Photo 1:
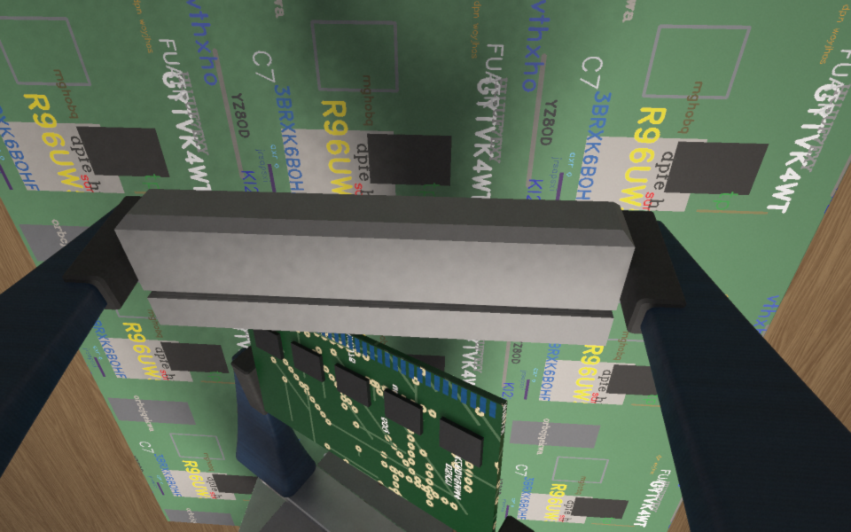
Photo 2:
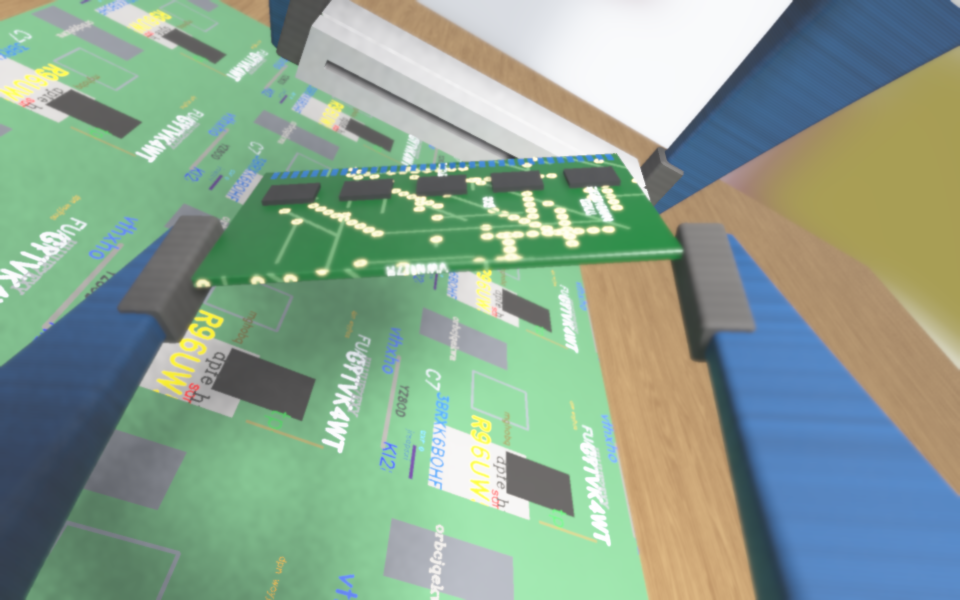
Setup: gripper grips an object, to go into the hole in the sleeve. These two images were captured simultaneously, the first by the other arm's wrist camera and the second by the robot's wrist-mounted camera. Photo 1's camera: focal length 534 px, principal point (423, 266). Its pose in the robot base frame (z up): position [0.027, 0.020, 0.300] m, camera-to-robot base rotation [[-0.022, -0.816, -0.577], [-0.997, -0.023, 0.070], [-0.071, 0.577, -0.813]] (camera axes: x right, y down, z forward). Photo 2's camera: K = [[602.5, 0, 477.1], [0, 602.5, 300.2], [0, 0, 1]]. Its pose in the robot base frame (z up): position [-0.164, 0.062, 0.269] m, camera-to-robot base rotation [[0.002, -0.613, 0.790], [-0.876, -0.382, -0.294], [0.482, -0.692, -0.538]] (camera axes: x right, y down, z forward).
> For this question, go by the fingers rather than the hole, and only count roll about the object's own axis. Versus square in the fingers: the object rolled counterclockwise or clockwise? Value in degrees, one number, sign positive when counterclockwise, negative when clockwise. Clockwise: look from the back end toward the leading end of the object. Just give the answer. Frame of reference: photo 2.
1
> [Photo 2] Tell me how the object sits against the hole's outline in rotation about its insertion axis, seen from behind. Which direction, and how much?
Counterclockwise, 31 degrees
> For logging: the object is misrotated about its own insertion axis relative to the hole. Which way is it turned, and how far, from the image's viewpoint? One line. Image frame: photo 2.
counterclockwise 31 degrees
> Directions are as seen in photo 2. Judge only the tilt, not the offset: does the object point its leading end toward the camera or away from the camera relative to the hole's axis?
Away
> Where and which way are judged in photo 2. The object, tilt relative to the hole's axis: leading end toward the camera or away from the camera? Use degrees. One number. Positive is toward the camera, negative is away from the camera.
-9
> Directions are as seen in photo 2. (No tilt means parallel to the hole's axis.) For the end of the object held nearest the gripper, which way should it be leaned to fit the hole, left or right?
left
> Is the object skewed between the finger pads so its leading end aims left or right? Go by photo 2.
Left
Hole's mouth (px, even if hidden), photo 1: (380, 312)
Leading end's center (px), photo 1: (351, 331)
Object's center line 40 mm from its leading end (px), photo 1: (363, 462)
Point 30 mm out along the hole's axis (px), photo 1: (389, 406)
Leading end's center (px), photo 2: (441, 166)
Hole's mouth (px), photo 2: (484, 145)
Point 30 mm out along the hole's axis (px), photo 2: (477, 222)
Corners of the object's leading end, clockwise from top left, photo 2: (273, 172), (609, 153), (608, 160), (274, 179)
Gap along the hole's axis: 9.8 mm
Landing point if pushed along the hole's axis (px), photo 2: (445, 144)
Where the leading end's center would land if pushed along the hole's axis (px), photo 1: (345, 297)
